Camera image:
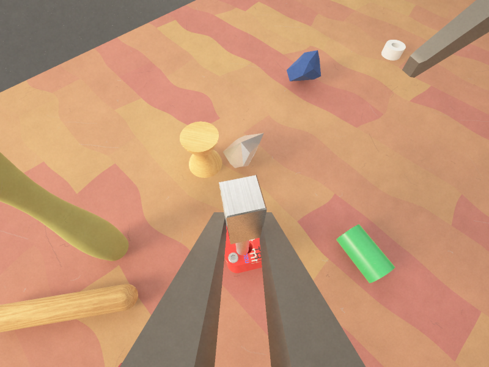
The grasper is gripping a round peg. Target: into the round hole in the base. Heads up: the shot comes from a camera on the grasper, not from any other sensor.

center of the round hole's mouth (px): (246, 247)
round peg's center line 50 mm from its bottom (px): (242, 222)
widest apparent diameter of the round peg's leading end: 10 px
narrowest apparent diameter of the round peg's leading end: 10 px
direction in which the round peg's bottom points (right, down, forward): [0.00, 0.50, 0.87]
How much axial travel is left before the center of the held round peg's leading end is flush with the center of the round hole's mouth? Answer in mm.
Can't tell exactly from nearly end-on: probably 0 to 15 mm. A side view would help.
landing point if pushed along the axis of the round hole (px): (242, 252)
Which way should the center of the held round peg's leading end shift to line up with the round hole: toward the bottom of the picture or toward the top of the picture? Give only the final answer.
up
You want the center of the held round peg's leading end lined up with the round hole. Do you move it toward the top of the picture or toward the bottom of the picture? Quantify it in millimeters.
up, 3 mm
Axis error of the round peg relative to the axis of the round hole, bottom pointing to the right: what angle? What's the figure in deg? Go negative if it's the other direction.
0
